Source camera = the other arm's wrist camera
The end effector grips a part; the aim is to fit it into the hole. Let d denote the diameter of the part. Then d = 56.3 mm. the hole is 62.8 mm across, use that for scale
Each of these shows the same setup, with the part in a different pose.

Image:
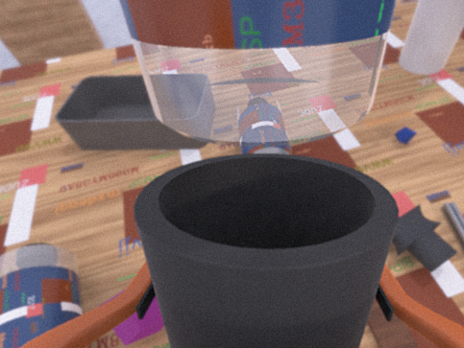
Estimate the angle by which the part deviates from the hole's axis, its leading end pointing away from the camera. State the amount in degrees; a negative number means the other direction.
+12
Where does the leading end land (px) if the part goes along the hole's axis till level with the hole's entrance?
[263, 182]

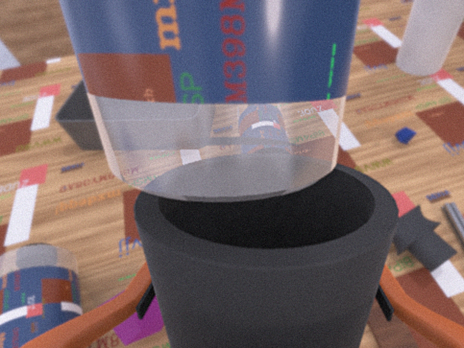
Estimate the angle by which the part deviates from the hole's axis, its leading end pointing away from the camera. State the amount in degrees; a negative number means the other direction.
0
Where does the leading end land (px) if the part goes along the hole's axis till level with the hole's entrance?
[231, 193]

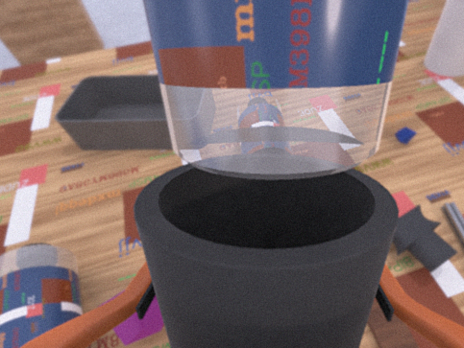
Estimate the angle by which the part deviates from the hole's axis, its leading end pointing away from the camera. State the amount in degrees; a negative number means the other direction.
+1
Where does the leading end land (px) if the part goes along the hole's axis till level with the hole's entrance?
[274, 184]

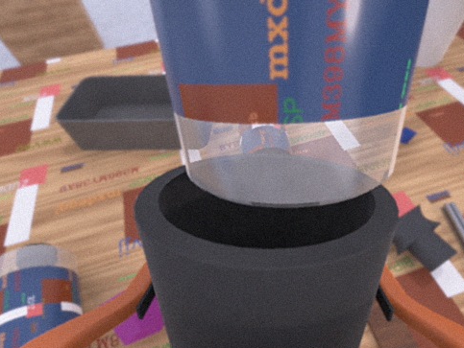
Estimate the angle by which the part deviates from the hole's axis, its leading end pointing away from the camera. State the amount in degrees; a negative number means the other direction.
+1
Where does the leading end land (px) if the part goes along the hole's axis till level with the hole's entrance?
[286, 188]

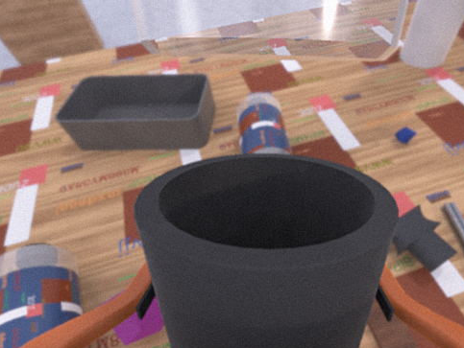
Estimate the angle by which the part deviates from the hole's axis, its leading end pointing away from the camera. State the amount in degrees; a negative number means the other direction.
0
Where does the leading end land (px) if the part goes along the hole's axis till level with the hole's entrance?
[267, 187]

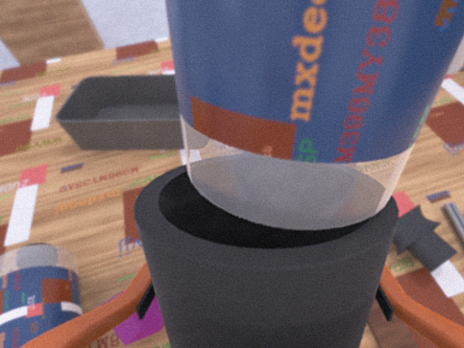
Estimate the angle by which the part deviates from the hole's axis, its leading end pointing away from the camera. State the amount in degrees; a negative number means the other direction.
+9
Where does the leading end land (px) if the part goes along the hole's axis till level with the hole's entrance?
[288, 189]

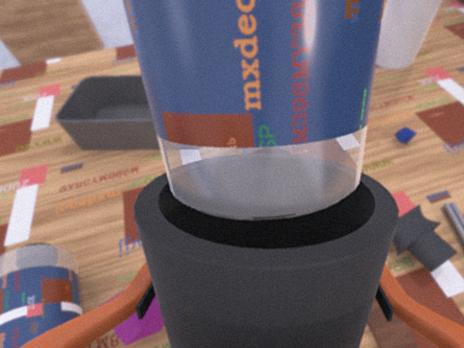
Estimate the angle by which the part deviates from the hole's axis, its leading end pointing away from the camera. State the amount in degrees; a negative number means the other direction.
0
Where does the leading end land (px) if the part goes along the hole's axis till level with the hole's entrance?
[265, 183]
